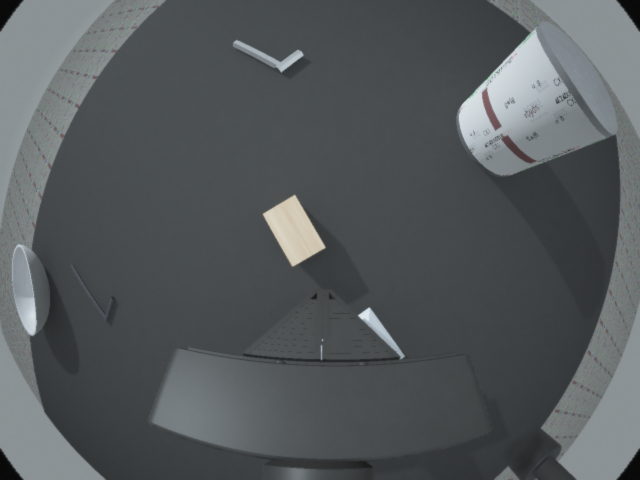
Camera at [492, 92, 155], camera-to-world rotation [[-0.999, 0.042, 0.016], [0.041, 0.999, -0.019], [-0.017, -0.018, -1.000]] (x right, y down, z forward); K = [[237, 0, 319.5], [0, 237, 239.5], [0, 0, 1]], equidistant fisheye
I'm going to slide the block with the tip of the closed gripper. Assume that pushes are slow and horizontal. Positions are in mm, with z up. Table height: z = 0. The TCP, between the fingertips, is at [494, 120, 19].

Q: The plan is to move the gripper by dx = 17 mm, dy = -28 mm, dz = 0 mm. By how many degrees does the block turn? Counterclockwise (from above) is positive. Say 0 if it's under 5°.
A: -22

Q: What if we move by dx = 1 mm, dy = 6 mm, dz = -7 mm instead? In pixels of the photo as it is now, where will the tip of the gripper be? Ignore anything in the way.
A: [321, 299]
